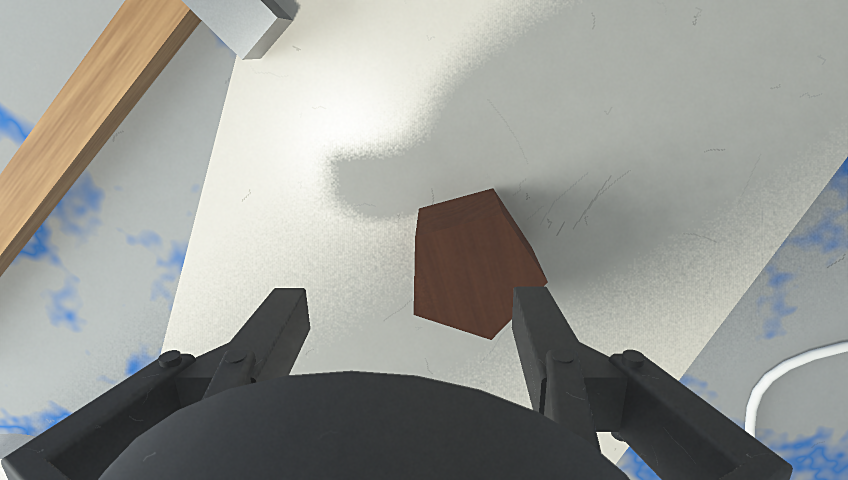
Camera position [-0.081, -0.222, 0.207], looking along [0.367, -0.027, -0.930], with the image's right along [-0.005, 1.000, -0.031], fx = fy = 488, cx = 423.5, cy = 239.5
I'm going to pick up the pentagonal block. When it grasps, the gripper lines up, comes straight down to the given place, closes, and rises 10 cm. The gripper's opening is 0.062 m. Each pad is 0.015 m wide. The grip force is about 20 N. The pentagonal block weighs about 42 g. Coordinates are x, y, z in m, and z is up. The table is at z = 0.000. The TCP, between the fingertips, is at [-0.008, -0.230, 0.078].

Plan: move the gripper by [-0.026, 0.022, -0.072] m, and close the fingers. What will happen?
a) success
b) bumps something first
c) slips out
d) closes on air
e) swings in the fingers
d

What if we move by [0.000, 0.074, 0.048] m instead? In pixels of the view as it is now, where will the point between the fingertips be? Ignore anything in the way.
[752, 433]

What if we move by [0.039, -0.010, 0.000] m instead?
[380, 410]

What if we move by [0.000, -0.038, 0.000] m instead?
[285, 306]

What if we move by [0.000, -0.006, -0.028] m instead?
[396, 269]
